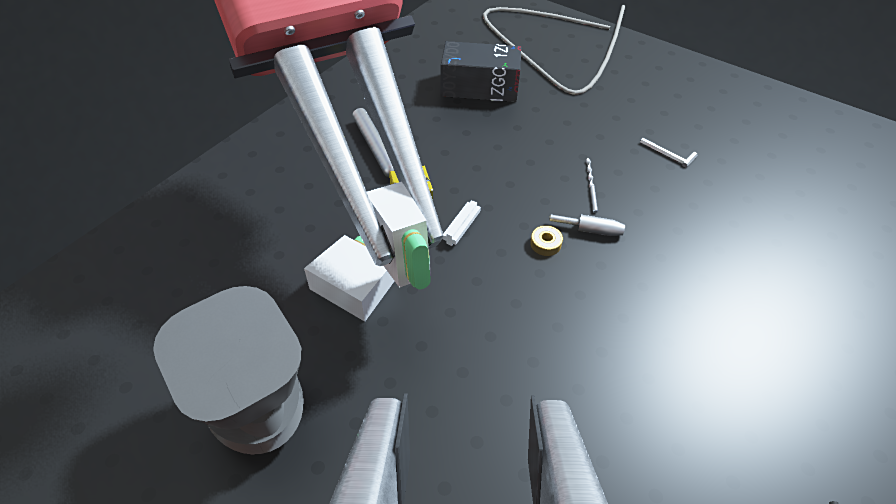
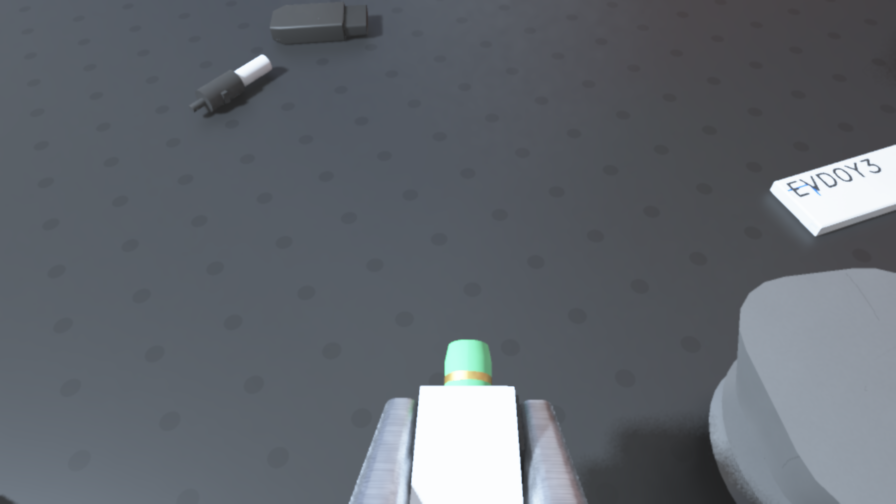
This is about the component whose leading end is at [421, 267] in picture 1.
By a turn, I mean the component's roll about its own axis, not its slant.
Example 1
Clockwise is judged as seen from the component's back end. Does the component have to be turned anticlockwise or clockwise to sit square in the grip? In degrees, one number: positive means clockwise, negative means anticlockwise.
1
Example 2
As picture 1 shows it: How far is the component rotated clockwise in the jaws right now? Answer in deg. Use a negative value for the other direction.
1
